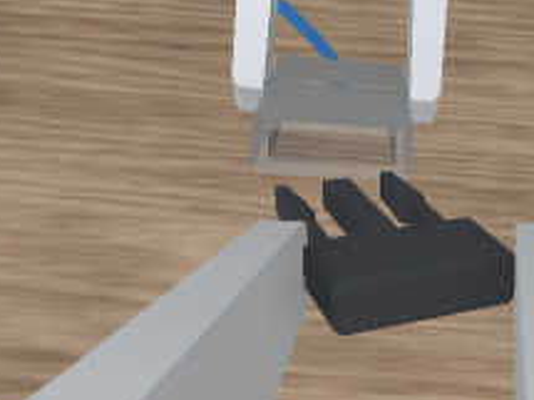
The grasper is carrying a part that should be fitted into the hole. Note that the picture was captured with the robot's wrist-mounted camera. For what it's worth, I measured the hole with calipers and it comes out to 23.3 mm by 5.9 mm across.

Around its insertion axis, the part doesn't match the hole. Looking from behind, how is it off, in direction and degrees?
Counter-clockwise by 5.5°
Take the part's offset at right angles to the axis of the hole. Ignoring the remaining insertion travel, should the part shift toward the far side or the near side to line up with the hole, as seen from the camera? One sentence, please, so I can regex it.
It should shift toward the near side.
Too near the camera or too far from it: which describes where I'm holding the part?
Too far from it.
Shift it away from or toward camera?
Toward
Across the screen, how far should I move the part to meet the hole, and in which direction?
1.1 mm to the left
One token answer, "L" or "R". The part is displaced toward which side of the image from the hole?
R
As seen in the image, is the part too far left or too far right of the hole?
Too far right
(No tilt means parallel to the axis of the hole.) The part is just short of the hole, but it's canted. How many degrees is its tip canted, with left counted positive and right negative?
+18.3°
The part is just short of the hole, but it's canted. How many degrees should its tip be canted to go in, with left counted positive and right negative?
-18.3°
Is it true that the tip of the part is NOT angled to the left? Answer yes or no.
no
